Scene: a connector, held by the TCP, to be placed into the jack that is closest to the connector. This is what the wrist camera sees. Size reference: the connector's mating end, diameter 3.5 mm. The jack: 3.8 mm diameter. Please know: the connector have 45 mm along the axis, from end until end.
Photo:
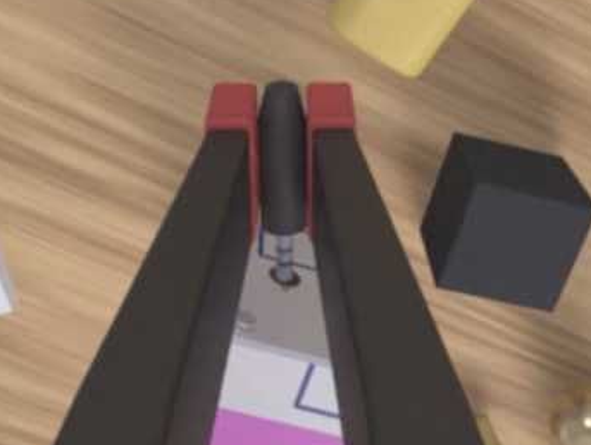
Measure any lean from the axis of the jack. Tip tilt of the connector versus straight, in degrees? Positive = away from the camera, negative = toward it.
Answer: +7°
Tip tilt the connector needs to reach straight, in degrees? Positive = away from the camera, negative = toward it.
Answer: -7°
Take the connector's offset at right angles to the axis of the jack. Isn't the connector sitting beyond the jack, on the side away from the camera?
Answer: No
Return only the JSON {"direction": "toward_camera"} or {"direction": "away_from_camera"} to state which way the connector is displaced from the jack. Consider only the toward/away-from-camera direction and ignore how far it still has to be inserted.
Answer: {"direction": "toward_camera"}
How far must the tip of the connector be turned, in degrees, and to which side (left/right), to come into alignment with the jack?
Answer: 17 degrees, left
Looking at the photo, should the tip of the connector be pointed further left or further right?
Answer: It should be pointed further left.
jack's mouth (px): (284,276)
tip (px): (284,278)
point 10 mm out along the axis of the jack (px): (298,239)
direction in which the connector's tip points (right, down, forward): [0.02, 0.90, 0.43]
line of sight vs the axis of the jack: 58 deg
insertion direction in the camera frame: [-0.29, 0.88, 0.37]
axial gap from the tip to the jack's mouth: 2.6 mm
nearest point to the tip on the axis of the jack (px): (288,267)
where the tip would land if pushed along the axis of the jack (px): (281,287)
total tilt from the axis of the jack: 18 deg
